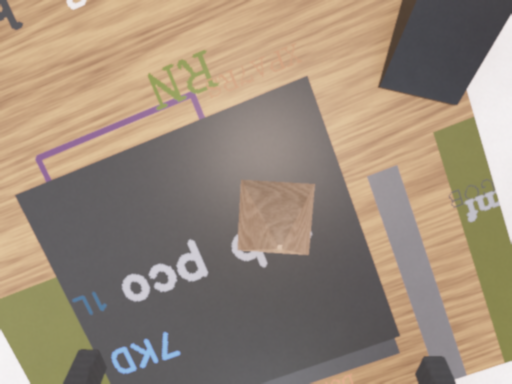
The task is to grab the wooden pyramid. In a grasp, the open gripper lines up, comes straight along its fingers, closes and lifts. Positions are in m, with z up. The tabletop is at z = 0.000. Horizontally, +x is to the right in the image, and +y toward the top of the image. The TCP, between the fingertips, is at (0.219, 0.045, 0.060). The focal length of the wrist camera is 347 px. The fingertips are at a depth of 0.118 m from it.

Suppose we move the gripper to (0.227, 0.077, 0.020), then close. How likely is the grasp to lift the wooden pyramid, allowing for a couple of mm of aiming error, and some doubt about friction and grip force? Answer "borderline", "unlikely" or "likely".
likely
